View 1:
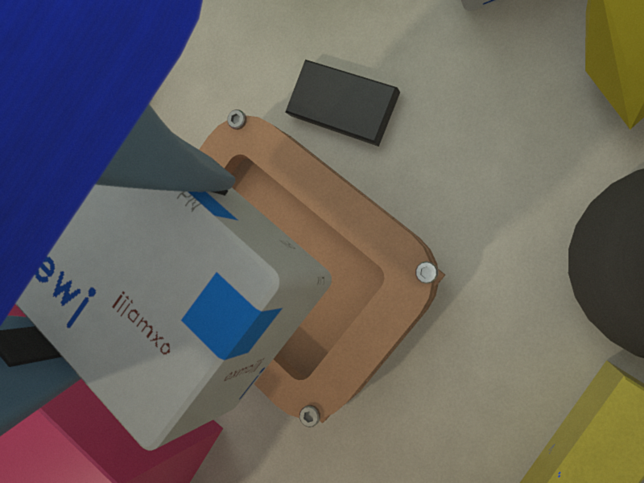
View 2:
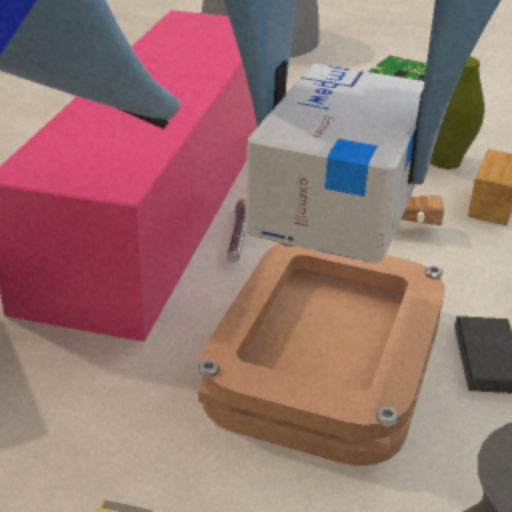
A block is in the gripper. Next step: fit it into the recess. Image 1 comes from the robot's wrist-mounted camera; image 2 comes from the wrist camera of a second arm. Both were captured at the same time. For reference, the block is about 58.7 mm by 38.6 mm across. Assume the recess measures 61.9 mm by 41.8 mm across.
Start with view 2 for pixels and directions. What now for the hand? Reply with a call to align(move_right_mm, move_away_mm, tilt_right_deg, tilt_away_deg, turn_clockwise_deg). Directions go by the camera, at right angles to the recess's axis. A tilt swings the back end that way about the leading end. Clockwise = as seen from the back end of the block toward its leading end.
align(0.0, 0.0, 0, 0, 0)
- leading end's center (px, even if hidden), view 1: (190, 261)
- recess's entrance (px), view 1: (268, 263)
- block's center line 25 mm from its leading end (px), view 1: (116, 258)
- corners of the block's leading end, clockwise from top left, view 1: (154, 124), (332, 278), (230, 409), (71, 246)
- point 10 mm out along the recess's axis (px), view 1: (254, 263)
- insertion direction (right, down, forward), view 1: [0.32, 0.05, 0.95]
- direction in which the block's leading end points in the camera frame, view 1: [0.32, 0.05, 0.95]
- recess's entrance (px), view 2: (327, 315)
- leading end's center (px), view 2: (339, 200)
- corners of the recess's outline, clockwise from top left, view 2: (295, 252), (410, 278), (368, 394), (232, 358)
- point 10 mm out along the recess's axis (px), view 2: (330, 290)
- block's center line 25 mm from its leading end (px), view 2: (347, 121)
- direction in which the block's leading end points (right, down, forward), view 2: [-0.04, 0.83, 0.56]
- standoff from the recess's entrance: 43 mm
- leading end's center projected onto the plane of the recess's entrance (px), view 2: (327, 315)
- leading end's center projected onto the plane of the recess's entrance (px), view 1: (268, 263)
